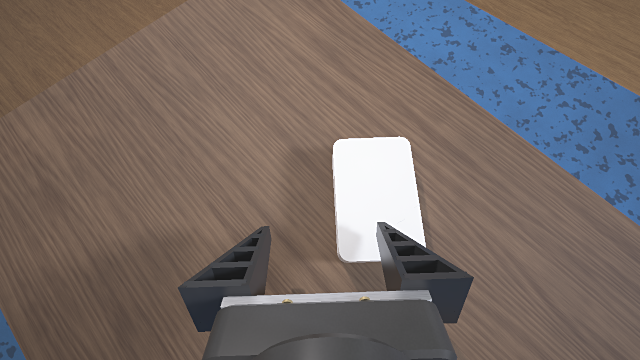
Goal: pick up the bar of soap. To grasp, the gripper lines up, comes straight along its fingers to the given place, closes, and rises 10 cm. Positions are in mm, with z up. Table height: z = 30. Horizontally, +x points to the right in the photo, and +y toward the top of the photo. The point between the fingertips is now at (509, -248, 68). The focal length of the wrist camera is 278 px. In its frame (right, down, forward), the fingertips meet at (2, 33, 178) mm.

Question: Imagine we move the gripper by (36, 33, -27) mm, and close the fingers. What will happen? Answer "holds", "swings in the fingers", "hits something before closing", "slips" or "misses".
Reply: holds

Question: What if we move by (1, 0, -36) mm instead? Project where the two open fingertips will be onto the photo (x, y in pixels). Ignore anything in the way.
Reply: (280, 239) and (369, 236)

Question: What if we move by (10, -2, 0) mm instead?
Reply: (285, 236) and (392, 232)

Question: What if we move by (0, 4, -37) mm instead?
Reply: (279, 233) and (367, 230)
